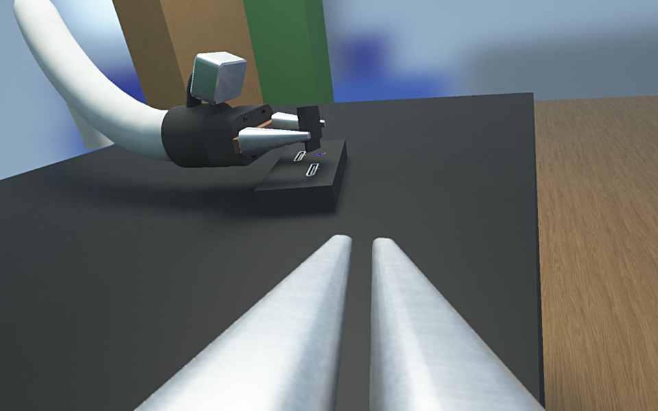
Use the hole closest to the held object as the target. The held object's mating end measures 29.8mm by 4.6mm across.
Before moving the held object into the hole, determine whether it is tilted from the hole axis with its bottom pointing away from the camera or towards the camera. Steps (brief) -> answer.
If it were straight, the held object would be seen about 75° from end-on
It's seen about 84° from end-on
Its upper end leans 84 - 75 = 9° away from the camera, so its bottom points towards the camera
=> towards
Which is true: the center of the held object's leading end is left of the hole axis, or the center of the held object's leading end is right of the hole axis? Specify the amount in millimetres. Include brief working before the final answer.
Bottom at [313, 150], hole at [312, 169]
Gap along the axis ≈ 17.8 mm
Pushed straight in, it lands at [316, 168]
Its miss has a component of 3.9 px right
Scale that way ≈ 1.09 px/mm
Offset = 3.9 / 1.09 = 3.6 mm
=> right, 3.6 mm
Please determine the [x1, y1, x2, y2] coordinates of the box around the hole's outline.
[307, 164, 317, 175]
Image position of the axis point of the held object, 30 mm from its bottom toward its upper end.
[309, 116]
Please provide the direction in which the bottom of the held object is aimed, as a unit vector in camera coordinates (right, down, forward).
[0.12, 0.96, 0.27]
